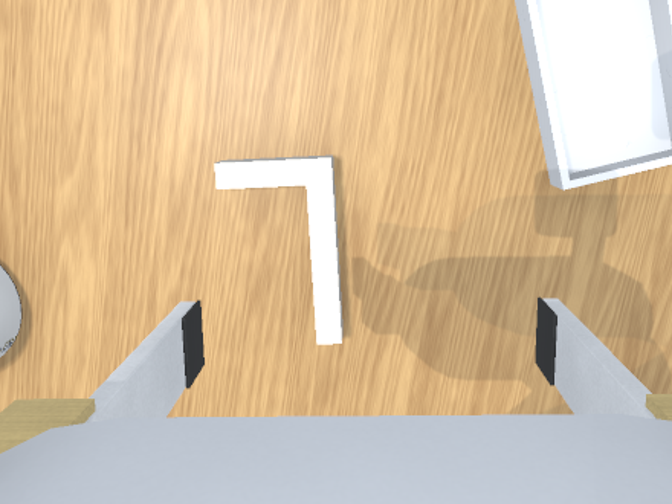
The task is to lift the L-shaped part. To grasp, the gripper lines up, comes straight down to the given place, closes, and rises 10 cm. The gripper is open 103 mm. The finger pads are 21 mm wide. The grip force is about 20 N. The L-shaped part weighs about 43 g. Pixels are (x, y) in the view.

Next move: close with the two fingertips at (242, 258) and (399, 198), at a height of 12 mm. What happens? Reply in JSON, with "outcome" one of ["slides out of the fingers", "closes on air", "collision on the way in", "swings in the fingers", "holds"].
{"outcome": "holds"}
